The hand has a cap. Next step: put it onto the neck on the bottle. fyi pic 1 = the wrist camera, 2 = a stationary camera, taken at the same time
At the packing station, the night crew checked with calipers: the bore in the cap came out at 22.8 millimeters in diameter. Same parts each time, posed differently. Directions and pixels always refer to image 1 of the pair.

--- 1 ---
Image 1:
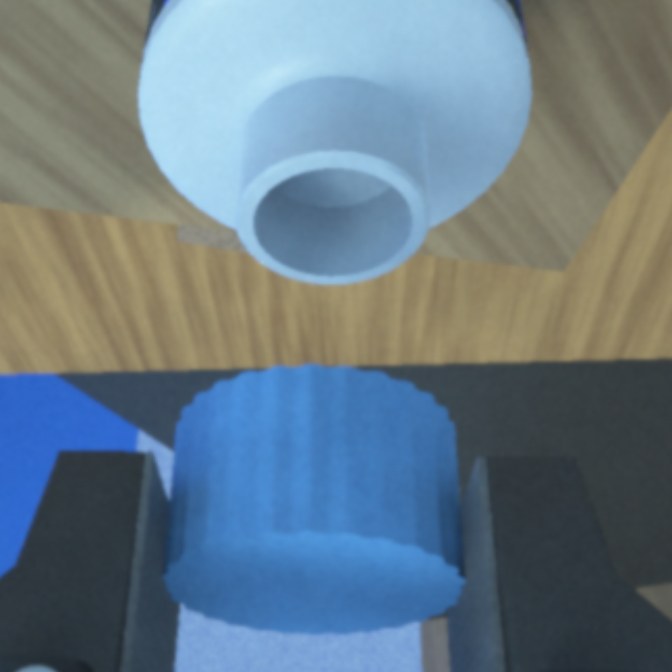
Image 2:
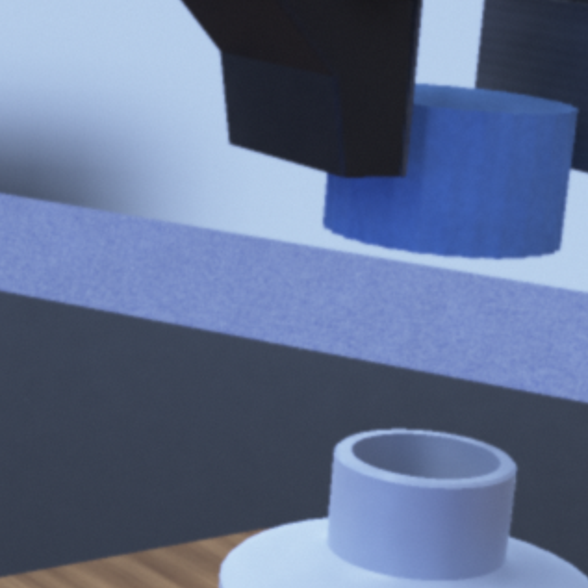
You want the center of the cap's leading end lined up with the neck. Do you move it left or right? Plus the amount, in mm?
Right, 1.7 mm
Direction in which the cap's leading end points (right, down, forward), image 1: [0.03, -0.87, 0.50]

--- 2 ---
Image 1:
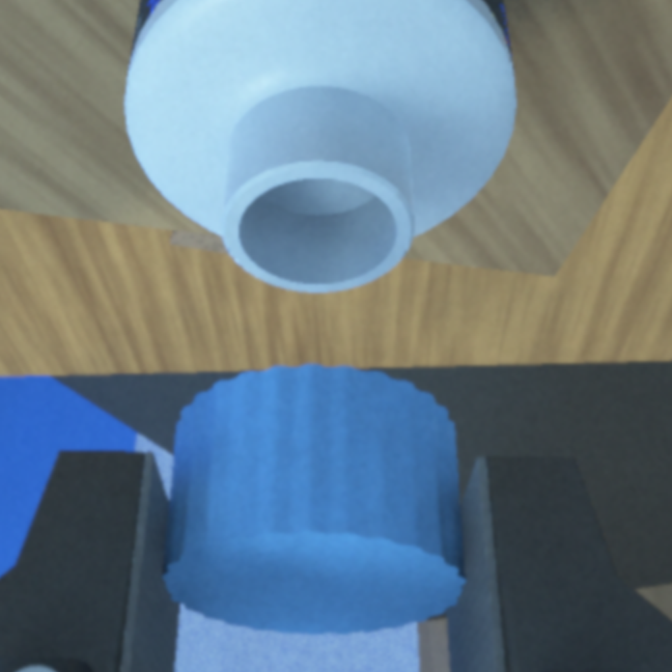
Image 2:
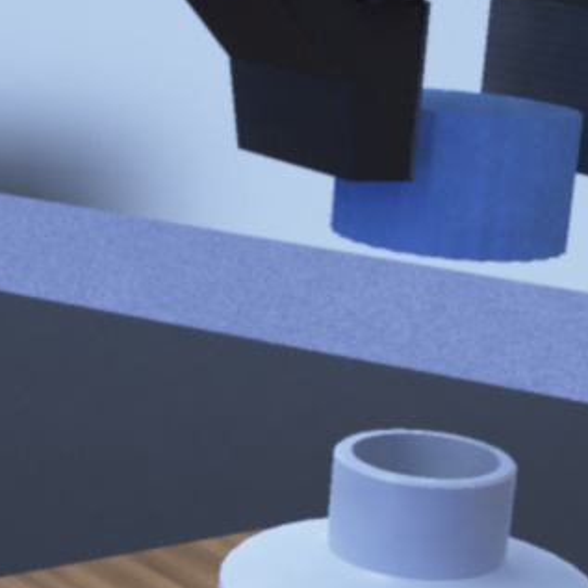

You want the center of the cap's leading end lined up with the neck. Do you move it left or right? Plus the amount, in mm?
0.0 mm
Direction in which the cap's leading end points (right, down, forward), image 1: [0.03, -0.87, 0.50]

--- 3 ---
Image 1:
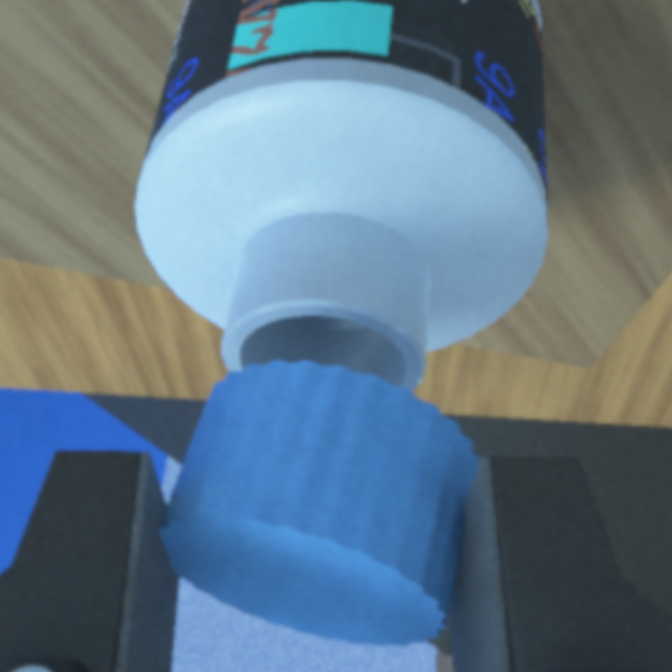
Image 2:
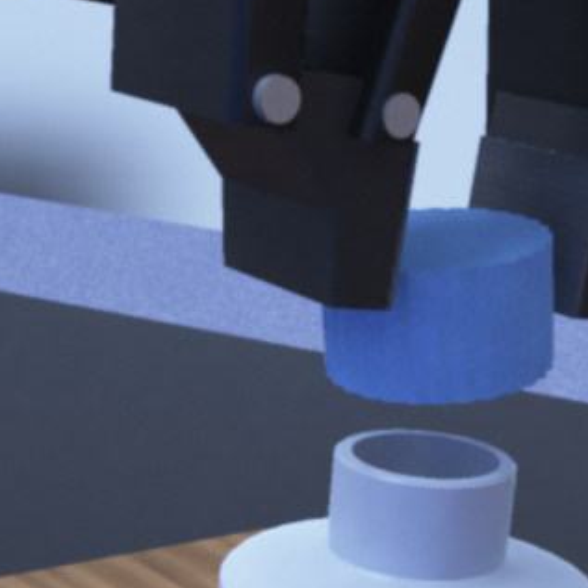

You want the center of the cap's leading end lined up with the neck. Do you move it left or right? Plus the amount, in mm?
Left, 2.6 mm
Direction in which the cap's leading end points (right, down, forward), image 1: [0.28, -0.84, 0.47]
